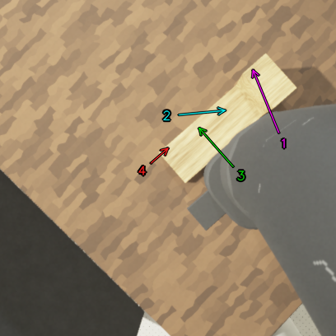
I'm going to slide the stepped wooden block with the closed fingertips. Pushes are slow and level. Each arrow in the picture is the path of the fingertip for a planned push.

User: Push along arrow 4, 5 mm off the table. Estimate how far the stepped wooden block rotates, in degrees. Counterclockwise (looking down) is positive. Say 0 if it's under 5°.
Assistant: 0
